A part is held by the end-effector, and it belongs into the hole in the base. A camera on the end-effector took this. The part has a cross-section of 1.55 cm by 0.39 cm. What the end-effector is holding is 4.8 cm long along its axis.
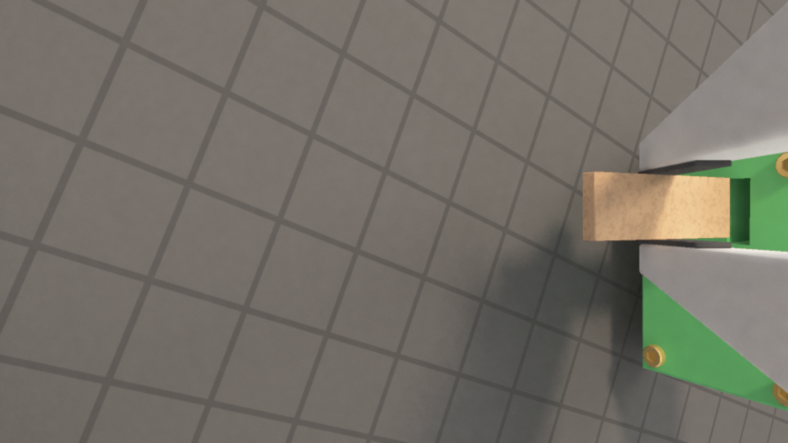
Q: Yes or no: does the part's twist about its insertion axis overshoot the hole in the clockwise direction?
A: No
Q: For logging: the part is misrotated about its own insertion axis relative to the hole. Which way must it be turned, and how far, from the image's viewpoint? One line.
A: clockwise 3 degrees
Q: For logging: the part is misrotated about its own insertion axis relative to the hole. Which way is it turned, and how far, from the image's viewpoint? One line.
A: counterclockwise 3 degrees
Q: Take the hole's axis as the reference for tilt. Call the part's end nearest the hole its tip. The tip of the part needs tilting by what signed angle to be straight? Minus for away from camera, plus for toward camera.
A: -3°
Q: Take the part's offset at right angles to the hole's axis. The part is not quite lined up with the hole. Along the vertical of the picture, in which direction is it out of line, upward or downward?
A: Upward
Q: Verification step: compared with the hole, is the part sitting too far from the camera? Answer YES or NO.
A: YES
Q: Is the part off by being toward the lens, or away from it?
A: Away from the lens, 2.7 mm.
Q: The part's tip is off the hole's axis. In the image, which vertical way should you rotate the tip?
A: Up
